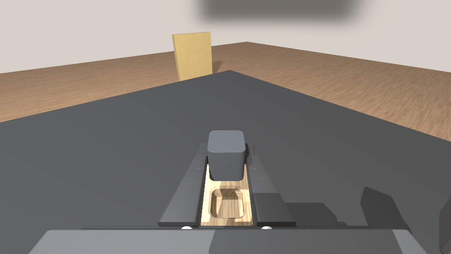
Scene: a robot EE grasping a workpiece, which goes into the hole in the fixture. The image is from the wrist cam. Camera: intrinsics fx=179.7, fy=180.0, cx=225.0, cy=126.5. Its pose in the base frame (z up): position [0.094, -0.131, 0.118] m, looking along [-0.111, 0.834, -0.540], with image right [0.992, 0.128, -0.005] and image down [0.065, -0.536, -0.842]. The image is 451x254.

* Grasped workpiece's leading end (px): (226, 168)
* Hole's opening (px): (227, 200)
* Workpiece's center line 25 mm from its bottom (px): (226, 142)
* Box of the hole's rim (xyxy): [209, 187, 245, 216]
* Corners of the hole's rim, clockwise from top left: (212, 187), (242, 187), (245, 216), (209, 216)
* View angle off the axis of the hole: 35 deg
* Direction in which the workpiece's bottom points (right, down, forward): [0.00, 0.84, 0.54]
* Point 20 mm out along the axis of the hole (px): (227, 185)
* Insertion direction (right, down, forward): [0.01, 0.84, 0.54]
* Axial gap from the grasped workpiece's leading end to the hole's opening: 42.8 mm
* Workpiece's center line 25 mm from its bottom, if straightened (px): (226, 142)
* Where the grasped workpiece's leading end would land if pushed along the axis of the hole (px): (226, 202)

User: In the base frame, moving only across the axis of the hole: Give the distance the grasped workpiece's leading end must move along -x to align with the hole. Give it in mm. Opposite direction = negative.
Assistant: -0.3

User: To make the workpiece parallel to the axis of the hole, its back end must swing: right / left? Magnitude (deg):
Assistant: 0 deg

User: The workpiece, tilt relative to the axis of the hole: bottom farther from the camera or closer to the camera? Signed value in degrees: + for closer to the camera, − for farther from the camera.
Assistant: 0

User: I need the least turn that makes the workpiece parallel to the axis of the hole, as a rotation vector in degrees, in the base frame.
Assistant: [0, 0, 0]

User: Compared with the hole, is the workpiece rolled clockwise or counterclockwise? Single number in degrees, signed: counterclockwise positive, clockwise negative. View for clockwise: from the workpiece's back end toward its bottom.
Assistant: 0

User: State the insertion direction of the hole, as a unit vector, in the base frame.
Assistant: [0.00, 0.00, -1.00]

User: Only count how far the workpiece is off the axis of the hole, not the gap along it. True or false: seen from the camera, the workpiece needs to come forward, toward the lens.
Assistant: False

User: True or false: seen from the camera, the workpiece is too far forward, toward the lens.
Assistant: True

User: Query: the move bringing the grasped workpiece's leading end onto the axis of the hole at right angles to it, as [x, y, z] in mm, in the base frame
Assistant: [0.3, 2.3, 0.0]
